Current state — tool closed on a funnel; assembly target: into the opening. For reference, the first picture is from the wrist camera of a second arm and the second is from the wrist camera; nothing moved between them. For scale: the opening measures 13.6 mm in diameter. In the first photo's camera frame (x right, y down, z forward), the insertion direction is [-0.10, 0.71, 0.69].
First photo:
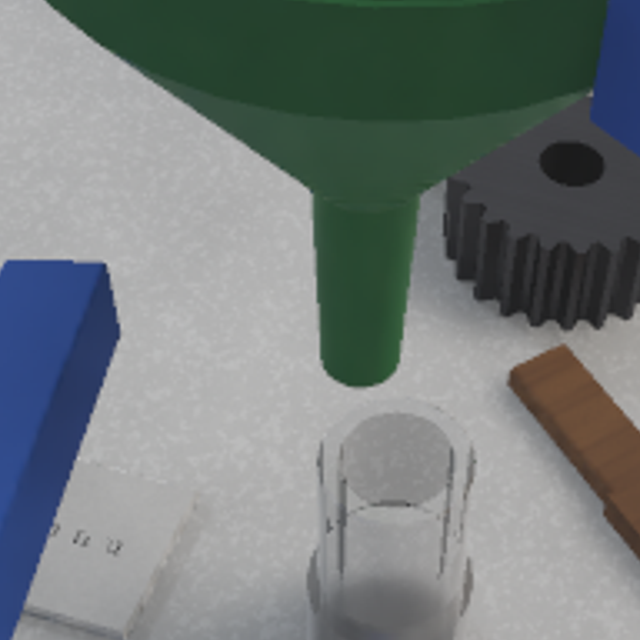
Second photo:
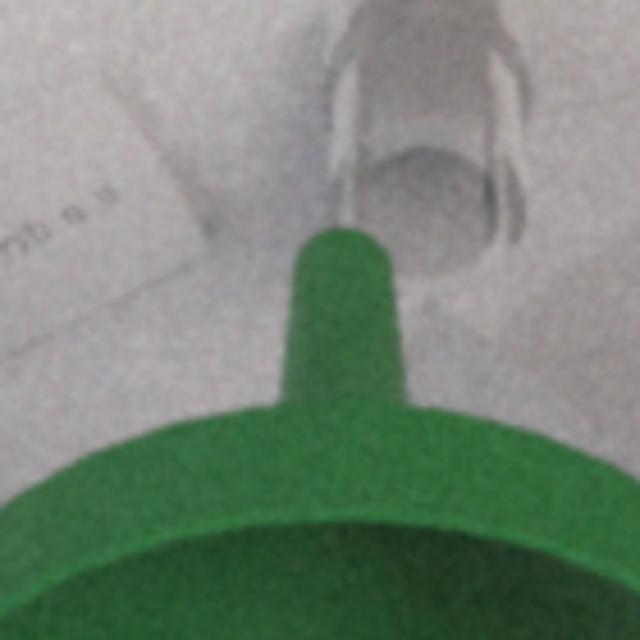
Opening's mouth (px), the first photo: [397, 459]
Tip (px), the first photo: [360, 355]
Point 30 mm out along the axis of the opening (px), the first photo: [406, 287]
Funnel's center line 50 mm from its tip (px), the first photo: [372, 16]
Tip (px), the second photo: [343, 272]
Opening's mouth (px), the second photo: [426, 214]
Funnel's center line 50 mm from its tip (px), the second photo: [342, 635]
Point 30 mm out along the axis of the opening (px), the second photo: [424, 385]
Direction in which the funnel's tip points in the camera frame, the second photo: [-0.02, -0.62, 0.78]
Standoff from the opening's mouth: 12.0 mm
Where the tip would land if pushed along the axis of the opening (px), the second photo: [347, 209]
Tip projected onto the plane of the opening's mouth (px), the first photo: [358, 420]

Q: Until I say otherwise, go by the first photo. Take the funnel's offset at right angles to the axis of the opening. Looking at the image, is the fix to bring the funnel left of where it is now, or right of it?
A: The fix is to bring it right.

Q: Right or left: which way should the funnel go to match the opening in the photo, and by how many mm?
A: Right, 4.7 mm

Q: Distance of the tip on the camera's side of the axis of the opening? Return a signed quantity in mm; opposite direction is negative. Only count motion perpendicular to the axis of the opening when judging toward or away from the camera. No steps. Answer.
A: -5.5

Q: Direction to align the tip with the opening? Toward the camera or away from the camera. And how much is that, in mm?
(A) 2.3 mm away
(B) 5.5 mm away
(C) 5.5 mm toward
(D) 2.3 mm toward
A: C

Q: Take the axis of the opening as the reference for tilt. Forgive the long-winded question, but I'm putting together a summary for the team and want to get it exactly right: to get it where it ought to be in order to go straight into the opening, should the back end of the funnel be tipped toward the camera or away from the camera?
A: Away

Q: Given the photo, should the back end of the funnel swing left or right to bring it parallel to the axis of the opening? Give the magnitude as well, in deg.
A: 0°

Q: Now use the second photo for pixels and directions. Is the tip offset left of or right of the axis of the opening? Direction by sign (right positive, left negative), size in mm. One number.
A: -7.2
